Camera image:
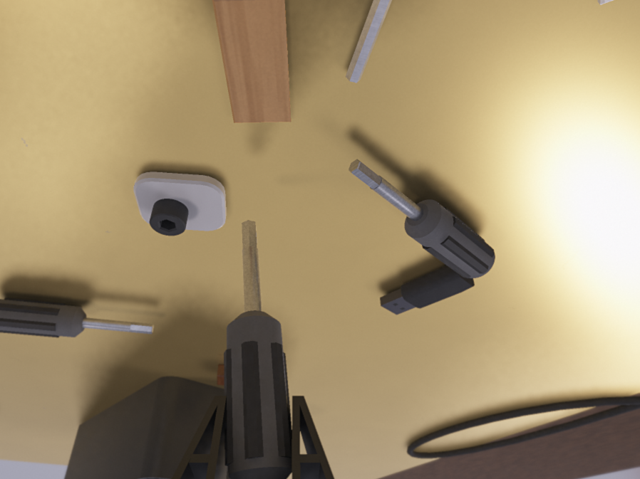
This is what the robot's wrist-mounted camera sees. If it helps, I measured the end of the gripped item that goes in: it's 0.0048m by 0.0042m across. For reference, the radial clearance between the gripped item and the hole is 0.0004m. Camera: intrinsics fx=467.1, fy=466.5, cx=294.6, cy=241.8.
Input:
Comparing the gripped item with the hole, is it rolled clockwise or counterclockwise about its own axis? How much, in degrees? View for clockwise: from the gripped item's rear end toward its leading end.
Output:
5 deg counterclockwise
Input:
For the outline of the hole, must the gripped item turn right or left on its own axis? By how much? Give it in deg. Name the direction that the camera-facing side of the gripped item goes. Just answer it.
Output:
5 deg right
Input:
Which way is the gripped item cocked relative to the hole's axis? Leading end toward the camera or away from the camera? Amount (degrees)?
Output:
0 deg
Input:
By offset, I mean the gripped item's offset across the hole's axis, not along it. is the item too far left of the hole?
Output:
no
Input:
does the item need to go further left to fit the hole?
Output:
yes
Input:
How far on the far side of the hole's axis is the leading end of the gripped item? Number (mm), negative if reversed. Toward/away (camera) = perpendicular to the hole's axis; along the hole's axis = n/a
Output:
-16.0
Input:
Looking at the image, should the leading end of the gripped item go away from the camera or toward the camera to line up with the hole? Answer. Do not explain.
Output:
Away
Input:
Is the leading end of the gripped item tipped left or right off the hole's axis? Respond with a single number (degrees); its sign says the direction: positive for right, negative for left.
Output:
-6
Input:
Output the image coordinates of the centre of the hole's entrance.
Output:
(167, 225)
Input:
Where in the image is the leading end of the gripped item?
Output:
(248, 223)
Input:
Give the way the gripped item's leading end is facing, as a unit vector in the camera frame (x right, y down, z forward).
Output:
[-0.09, -0.82, 0.57]
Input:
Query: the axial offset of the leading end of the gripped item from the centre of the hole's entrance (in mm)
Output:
6.3
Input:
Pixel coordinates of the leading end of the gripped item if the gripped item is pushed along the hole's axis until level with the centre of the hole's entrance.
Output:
(250, 208)
